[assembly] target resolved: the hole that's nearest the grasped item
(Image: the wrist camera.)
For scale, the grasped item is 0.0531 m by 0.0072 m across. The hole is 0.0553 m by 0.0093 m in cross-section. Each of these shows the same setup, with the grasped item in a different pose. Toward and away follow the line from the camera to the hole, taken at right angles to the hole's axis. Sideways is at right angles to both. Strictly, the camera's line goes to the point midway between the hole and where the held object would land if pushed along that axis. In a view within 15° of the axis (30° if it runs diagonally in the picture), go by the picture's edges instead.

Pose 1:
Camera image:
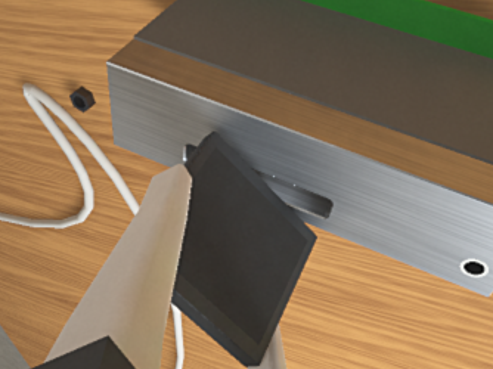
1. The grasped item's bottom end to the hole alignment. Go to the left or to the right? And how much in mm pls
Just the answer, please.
left, 4 mm
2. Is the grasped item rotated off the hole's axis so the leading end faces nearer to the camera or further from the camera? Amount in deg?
nearer, 2 degrees
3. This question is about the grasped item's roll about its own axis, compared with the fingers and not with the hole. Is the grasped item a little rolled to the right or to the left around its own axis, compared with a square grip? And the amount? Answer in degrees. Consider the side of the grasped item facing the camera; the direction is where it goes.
left, 16 degrees
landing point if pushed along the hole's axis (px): [264, 185]
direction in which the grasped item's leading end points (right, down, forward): [0.43, -0.69, 0.58]
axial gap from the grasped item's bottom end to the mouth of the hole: 2 mm

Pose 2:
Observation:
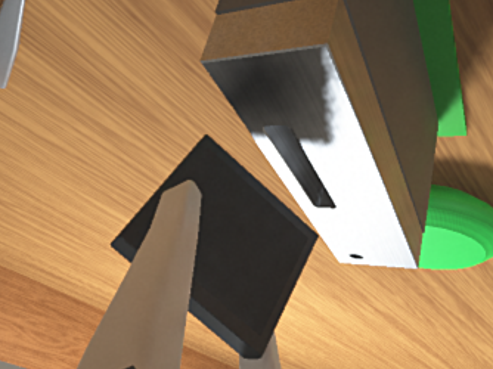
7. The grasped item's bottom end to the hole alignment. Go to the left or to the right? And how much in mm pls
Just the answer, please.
right, 14 mm
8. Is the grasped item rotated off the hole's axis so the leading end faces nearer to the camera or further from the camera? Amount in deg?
further, 22 degrees
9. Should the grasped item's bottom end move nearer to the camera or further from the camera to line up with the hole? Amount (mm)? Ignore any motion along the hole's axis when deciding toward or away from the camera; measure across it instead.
further, 1 mm
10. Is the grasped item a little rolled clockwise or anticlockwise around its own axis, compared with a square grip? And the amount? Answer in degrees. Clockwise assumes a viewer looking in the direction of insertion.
anticlockwise, 24 degrees
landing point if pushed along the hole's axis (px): [266, 162]
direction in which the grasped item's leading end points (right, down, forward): [0.43, -0.62, 0.66]
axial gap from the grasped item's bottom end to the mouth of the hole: 11 mm

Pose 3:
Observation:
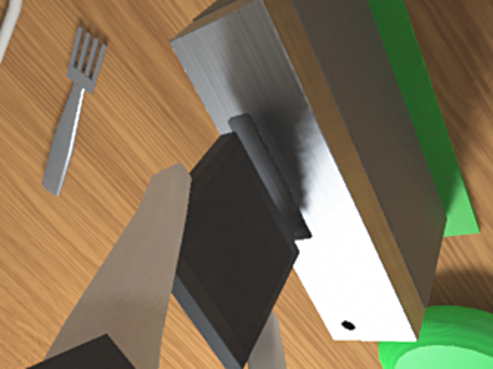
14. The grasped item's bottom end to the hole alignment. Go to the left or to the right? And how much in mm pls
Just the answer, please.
0 mm
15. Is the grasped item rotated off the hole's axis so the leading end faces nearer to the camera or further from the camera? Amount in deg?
0 degrees
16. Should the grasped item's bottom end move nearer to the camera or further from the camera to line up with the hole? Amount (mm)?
0 mm
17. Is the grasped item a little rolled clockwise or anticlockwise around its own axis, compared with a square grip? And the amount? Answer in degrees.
0 degrees
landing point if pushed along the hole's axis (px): [272, 181]
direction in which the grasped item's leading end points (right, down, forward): [0.43, -0.62, 0.66]
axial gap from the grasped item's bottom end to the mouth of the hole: 9 mm

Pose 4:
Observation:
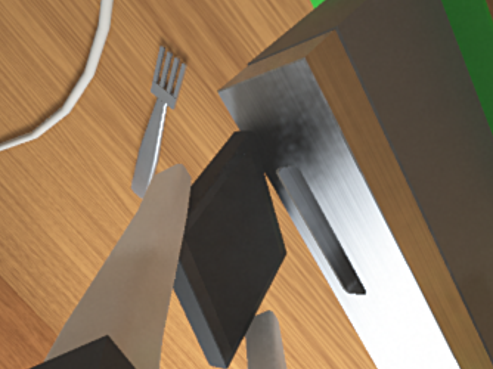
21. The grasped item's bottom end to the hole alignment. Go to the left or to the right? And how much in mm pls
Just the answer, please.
right, 24 mm
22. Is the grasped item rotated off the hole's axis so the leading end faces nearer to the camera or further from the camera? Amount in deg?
further, 9 degrees
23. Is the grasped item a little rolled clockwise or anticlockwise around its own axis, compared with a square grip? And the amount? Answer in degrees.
clockwise, 13 degrees
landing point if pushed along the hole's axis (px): [265, 193]
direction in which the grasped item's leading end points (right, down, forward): [0.43, -0.62, 0.66]
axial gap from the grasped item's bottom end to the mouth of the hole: 2 mm

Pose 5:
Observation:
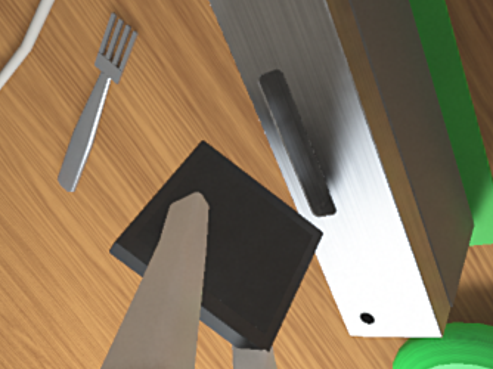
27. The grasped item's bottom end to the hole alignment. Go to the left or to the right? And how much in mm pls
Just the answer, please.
0 mm
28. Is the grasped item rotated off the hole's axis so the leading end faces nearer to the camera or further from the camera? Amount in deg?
nearer, 3 degrees
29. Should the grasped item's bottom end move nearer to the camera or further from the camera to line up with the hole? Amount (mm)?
nearer, 15 mm
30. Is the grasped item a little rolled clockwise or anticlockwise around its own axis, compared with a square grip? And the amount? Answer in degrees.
anticlockwise, 30 degrees
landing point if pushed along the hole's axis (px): [276, 172]
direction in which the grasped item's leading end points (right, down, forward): [0.43, -0.62, 0.66]
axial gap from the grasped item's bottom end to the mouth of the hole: 14 mm

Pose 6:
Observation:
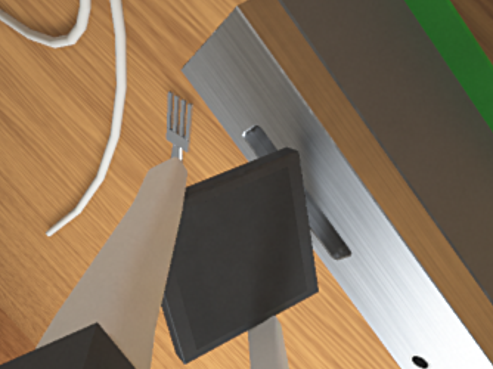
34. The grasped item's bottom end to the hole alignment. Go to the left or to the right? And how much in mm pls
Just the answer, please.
left, 8 mm
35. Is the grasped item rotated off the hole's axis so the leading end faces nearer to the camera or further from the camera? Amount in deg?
nearer, 10 degrees
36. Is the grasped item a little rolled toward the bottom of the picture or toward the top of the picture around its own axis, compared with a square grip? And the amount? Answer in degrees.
down, 6 degrees
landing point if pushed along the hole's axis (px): [316, 209]
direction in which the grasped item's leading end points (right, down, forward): [0.85, -0.37, 0.37]
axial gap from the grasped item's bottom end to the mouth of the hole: 8 mm

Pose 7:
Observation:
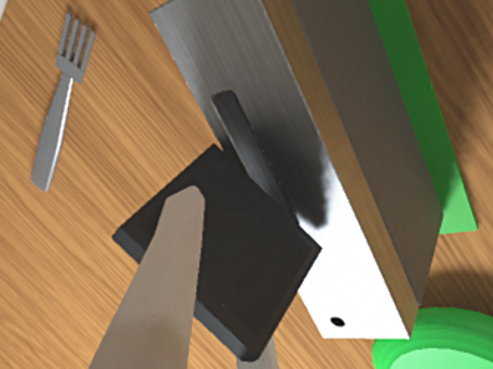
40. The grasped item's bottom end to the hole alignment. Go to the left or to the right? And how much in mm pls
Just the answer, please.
left, 9 mm
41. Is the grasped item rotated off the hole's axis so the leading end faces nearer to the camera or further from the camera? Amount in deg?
further, 3 degrees
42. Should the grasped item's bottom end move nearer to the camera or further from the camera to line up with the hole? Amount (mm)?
nearer, 9 mm
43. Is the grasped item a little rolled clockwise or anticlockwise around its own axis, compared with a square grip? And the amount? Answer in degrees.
anticlockwise, 27 degrees
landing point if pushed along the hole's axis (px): [267, 195]
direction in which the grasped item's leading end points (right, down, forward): [0.47, -0.53, 0.70]
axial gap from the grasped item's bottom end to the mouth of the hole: 3 mm

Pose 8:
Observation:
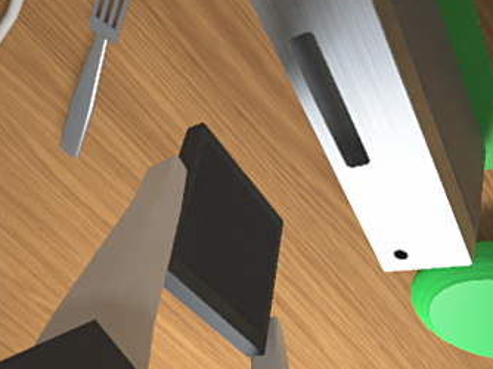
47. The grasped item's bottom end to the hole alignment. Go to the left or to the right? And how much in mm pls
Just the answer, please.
right, 16 mm
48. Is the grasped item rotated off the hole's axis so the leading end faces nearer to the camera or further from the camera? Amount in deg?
nearer, 2 degrees
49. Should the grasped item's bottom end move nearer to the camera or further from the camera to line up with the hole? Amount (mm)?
nearer, 20 mm
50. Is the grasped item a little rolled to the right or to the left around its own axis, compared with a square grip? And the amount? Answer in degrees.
left, 1 degree
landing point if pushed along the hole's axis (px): [270, 124]
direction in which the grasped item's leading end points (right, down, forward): [0.18, -0.77, 0.61]
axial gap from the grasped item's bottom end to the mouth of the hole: 34 mm
